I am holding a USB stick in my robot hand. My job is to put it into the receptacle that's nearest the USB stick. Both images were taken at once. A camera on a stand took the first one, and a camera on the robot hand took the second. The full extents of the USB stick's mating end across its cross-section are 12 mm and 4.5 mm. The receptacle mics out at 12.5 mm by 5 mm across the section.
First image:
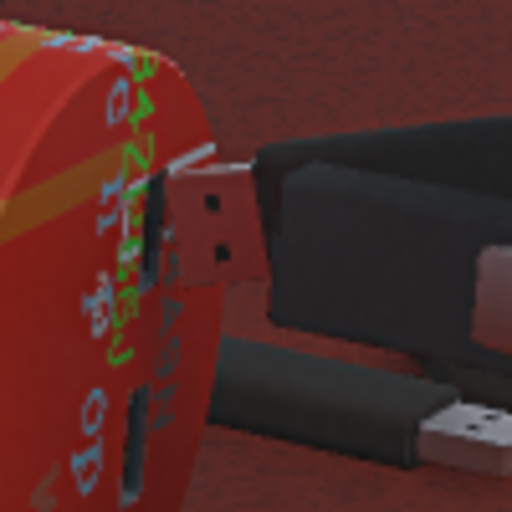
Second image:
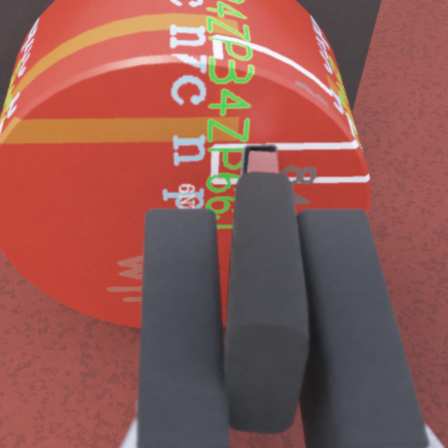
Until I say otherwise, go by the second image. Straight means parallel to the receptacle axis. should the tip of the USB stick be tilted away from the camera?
no

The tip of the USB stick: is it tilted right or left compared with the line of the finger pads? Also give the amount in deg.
6° right
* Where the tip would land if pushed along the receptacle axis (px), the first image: (153, 223)
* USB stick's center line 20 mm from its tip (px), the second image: (260, 247)
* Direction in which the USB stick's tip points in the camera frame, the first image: [-0.82, 0.14, 0.55]
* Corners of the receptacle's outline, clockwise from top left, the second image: (245, 146), (276, 146), (268, 201), (240, 202)
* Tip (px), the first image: (182, 229)

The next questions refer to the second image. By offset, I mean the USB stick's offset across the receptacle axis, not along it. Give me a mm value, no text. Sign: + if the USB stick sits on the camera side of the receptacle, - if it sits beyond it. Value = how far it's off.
0.9

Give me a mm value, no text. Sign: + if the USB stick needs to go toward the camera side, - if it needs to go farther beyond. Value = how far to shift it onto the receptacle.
-0.9
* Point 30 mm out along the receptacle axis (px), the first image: (413, 285)
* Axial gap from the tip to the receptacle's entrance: 3.5 mm
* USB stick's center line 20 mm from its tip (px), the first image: (344, 212)
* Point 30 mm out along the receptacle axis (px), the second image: (275, 320)

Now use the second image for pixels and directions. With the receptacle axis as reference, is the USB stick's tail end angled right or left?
Left

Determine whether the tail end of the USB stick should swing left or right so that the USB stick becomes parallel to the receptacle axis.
Right
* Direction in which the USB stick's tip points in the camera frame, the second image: [0.08, -0.59, 0.81]
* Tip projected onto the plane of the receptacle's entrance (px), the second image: (257, 171)

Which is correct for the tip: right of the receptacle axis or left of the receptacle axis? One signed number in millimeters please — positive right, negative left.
0.2
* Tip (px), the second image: (259, 185)
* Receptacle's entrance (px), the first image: (152, 231)
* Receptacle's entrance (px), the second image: (257, 175)
